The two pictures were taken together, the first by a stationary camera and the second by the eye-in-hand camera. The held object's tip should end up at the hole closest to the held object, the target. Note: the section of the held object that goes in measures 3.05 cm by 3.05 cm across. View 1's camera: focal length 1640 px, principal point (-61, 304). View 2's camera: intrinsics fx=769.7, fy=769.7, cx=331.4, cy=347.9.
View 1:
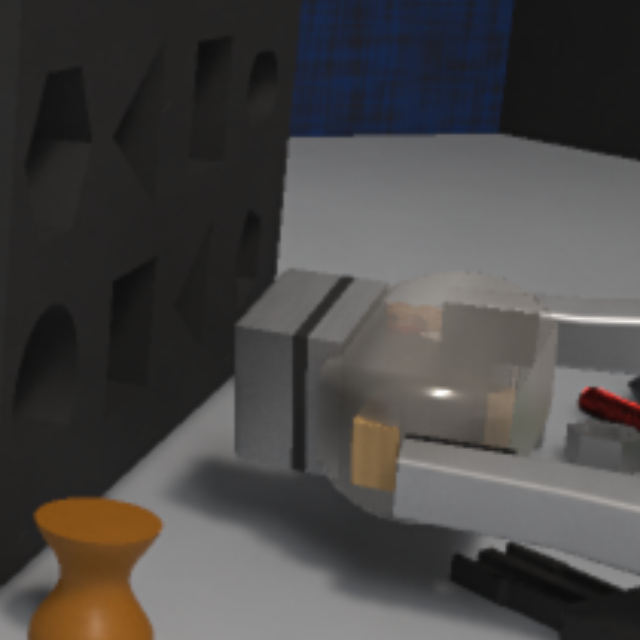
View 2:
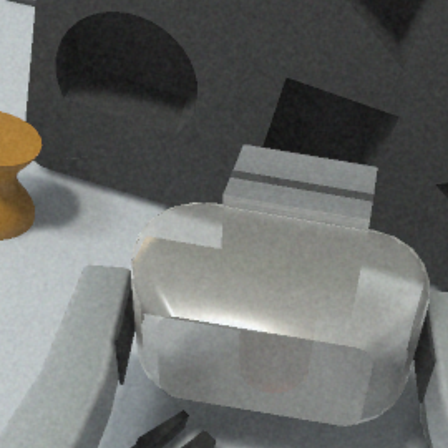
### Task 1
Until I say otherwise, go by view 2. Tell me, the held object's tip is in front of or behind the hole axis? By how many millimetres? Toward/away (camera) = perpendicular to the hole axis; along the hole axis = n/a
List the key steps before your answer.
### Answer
View 2: tip at (304, 209), hole at (323, 147)
View 1: tip at (259, 360), hole at (130, 336)
Let g be the gap along the axis, d the offset away from view 2's camera, and s the offset to the right in view 2
s ≈ -3.8 mm
In view 2 it looks 14.5 mm out along the axis: 0.52 g + 0.86 d + 0.01 s = 14.5
In view 1 it looks 27.4 mm out along the axis: 0.96 g + 0.15 d + 0.24 s = 27.4
Solving: g = 29.7 mm, d = -1.0 mm
Final answer: 1.0 mm in front

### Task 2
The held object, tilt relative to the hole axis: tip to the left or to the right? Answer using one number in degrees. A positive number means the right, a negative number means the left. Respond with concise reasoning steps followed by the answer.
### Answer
Tip at (304, 209)
50 mm back along its center line: (267, 353)
If it were straight, that would be at (293, 361)
The difference has a component of 26.4 px to the left
At about 5.19 px/mm, that's 26.4 / 5.19 = 5.1 mm
Its rear end leans asin(5.1 / 50) = 6° that way, so its tip points to the right
Final answer: 6

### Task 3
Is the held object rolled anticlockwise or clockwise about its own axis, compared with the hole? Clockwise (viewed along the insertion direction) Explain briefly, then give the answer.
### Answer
Across its tip, its midline runs from (245, 199) to (364, 219)
Matched to the hole, that would run from (247, 187) to (360, 230)
So it's rolled about 13° anticlockwise
Final answer: anticlockwise

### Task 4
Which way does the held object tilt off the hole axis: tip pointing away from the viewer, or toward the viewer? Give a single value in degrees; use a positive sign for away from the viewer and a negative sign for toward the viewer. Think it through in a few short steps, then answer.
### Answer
If it were straight, the held object would be seen about 36° from end-on
It's seen about 34° from end-on
Its rear end leans 36 - 34 = 2° toward the viewer, so its tip points away from the viewer
Final answer: 2

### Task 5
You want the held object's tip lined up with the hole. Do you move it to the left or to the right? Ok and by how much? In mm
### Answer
3.8 mm right
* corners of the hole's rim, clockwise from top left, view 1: (113, 280), (156, 256), (147, 386), (103, 420)
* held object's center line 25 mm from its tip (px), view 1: (376, 381)
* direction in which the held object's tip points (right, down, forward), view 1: [-0.86, -0.15, 0.49]
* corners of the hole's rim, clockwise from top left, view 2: (286, 77), (399, 116), (356, 208), (252, 176)
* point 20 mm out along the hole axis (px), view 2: (321, 190)
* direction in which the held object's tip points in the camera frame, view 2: [0.12, -0.68, 0.72]
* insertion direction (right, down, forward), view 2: [0.02, -0.72, 0.70]
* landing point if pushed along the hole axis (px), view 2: (309, 143)
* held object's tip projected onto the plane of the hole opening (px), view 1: (125, 341)
